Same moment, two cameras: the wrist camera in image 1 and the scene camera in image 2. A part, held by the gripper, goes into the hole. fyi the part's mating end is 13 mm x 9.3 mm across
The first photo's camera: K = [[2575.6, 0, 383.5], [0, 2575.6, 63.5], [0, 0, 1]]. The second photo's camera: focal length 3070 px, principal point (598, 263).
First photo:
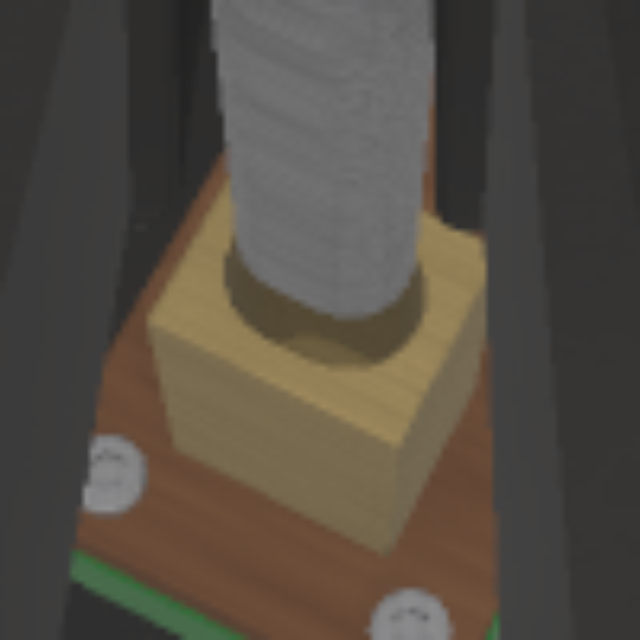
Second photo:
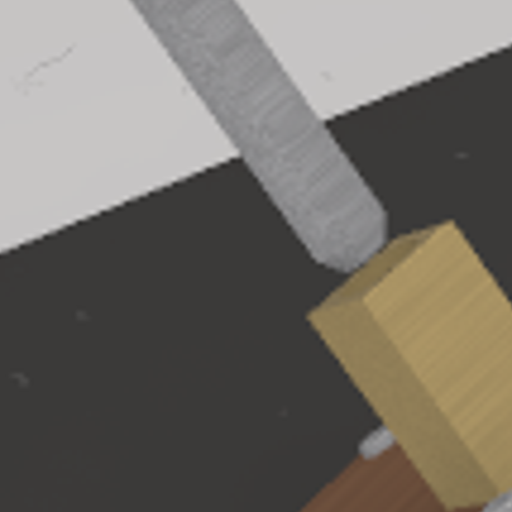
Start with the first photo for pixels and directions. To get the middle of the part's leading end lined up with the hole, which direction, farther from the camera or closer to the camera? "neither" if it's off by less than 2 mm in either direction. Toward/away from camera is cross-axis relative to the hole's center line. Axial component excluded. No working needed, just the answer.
neither

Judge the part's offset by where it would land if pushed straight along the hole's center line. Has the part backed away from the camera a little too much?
Yes

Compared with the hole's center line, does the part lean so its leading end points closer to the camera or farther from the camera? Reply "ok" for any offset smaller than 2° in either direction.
ok

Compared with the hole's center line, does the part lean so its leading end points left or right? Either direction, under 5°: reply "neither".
neither

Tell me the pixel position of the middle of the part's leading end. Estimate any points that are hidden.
(325, 260)

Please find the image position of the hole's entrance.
(325, 282)

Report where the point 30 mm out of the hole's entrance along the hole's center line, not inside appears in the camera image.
(324, 129)

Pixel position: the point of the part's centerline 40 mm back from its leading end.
(324, 37)

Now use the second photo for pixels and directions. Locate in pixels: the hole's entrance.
(378, 268)

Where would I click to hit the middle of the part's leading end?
(365, 256)

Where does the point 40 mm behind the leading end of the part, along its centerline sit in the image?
(208, 36)

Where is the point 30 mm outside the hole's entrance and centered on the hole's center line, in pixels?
(262, 104)

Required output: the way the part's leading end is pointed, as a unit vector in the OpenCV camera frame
[0.55, 0.80, 0.23]

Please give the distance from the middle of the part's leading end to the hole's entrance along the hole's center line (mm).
2.5 mm

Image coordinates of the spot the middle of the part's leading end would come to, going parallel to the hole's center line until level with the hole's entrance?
(374, 270)

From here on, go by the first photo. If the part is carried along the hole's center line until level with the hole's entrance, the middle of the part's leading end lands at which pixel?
(325, 271)
